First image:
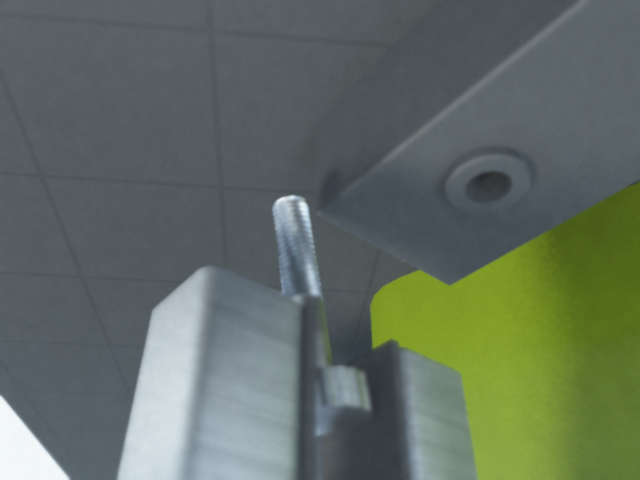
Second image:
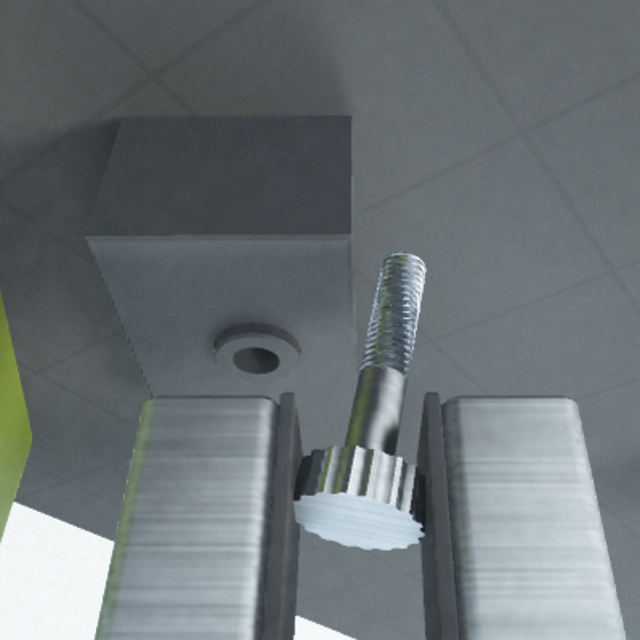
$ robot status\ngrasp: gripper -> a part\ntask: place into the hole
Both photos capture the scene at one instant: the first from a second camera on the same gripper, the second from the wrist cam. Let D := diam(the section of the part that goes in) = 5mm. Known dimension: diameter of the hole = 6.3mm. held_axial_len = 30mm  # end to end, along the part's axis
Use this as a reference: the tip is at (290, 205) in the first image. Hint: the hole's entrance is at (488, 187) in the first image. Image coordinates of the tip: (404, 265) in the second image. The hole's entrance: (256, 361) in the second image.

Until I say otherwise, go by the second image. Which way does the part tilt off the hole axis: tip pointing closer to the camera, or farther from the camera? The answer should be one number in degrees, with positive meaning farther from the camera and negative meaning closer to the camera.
-1
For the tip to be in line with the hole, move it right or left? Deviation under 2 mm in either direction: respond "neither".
left
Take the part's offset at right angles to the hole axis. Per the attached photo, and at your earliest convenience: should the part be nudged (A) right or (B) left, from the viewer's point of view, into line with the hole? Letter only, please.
B
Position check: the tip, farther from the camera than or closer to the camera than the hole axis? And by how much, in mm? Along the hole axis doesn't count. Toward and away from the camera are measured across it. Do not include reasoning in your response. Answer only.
closer, 20.8 mm
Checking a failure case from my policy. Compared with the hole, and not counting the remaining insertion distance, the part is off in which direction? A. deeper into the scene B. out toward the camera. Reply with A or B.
B
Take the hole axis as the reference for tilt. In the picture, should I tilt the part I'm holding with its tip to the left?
Yes
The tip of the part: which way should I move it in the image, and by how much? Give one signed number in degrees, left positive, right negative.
10°
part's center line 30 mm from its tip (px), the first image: (319, 420)
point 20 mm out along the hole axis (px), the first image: (518, 314)
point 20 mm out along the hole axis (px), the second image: (241, 503)
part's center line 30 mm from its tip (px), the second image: (356, 520)
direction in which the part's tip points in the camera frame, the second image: [0.18, -0.77, 0.61]
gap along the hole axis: 0.5 mm
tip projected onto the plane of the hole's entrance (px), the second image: (404, 262)
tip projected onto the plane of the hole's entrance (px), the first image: (290, 202)
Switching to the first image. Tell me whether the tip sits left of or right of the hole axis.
left
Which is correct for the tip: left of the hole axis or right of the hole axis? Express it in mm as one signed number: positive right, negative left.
-27.2
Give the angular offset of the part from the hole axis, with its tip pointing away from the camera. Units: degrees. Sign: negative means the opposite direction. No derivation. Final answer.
-7
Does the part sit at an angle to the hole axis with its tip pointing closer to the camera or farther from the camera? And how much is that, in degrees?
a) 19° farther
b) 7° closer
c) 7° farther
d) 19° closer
b
